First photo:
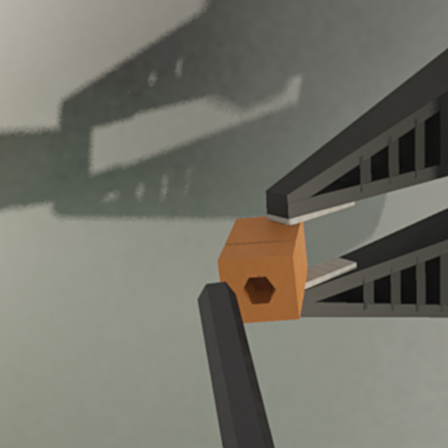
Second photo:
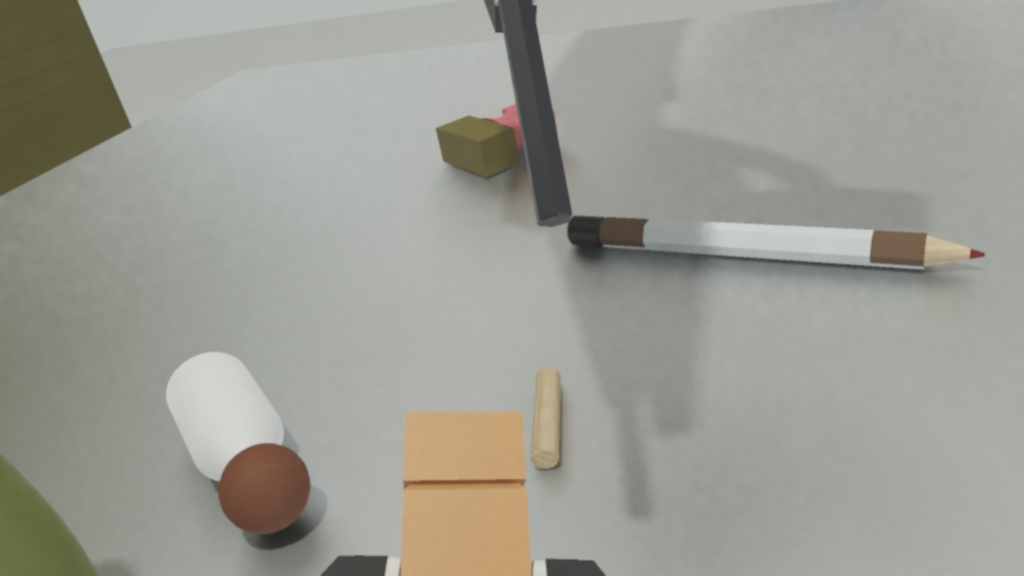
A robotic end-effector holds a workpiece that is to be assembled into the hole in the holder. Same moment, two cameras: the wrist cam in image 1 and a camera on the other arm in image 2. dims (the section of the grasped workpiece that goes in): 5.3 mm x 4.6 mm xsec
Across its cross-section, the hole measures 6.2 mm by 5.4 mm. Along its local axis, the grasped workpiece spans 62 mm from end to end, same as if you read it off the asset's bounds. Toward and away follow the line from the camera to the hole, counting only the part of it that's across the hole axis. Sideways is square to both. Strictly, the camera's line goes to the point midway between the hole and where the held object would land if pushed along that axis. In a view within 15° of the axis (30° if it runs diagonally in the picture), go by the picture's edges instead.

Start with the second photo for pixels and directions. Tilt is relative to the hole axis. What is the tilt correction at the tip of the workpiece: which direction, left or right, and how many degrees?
Left, 6°
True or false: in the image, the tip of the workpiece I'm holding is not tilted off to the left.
True
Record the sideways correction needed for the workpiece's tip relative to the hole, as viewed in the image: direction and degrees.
Left, 6°
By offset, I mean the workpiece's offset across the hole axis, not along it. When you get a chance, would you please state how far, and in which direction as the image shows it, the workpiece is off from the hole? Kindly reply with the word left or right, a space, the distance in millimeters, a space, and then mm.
right 13 mm
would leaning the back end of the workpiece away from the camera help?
yes
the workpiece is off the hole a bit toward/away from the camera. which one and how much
away, 2 mm
